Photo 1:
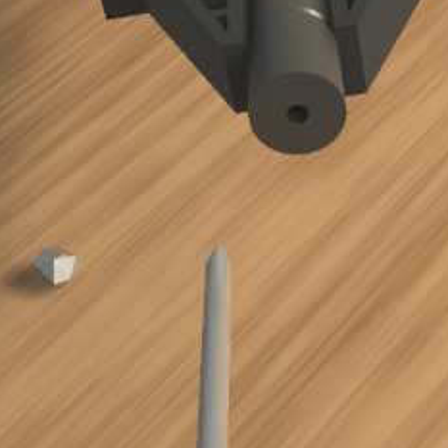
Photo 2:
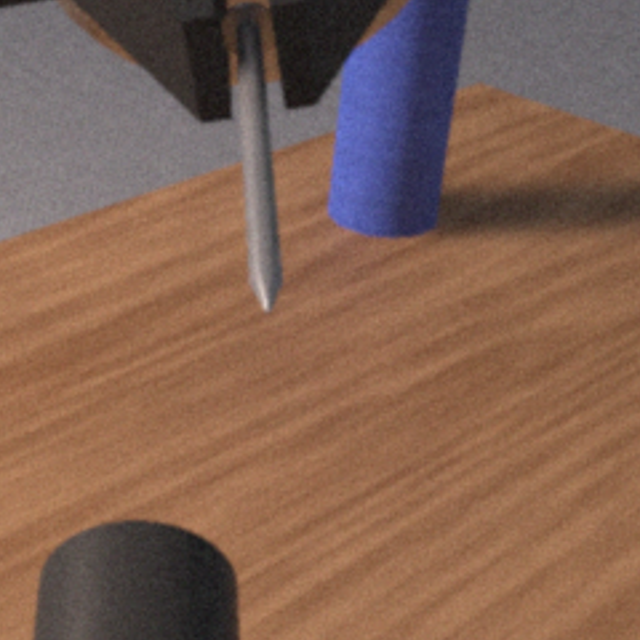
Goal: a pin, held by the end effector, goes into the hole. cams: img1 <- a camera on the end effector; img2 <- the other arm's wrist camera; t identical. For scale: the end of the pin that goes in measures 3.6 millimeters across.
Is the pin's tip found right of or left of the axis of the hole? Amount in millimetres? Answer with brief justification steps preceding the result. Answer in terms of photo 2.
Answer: Leading end at [268, 312], hole at [138, 588]
Gap along the axis ≈ 35.2 mm
Pushed straight in, it lands at [287, 570]
Its miss has a component of 149.1 px right
Scale that way ≈ 11.71 px/mm
Offset = 149.1 / 11.71 = 12.7 mm
Answer: 12.7 mm right

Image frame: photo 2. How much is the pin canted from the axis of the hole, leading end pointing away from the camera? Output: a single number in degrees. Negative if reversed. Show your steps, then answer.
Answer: Leading end at [268, 312]
50 mm back along its center line: [251, 76]
If it were straight, that would be at [251, 76]
The difference has a component of 0.0 px away from the camera
At about 6.74 px/mm, that's 0.0 / 6.74 = 0.0 mm
Its back end leans asin(0.0 / 50) = 0° that way
Answer: 0
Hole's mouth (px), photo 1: [297, 114]
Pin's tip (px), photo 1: [219, 243]
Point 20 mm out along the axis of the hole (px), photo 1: [302, 182]
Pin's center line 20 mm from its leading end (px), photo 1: [215, 341]
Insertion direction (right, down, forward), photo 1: [0.02, -0.57, 0.82]
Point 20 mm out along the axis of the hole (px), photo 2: [143, 429]
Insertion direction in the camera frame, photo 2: [0.00, 0.63, -0.78]
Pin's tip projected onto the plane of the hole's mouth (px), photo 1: [223, 114]
